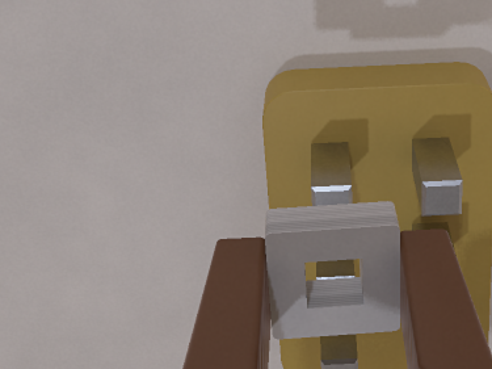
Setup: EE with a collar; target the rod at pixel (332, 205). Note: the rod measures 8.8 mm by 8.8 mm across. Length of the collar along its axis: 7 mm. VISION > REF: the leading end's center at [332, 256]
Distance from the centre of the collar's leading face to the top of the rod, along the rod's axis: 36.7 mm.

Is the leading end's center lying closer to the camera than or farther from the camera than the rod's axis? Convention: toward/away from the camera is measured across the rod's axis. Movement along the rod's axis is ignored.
closer

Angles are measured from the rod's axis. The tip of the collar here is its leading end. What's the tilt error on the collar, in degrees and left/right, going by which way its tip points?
2° left

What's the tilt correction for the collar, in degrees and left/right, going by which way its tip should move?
2° right

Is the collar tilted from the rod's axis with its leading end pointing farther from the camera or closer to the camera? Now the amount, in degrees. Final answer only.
1° closer

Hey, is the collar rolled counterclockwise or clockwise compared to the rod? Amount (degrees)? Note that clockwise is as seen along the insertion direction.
0°

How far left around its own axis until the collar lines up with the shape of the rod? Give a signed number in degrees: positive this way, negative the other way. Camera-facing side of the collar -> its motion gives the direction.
0
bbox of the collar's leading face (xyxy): [265, 199, 394, 310]
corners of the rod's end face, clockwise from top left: [314, 192], [348, 190], [349, 218], [316, 220]
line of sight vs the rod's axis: 34°
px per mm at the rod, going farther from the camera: 3.9
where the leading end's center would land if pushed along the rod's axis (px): [327, 146]
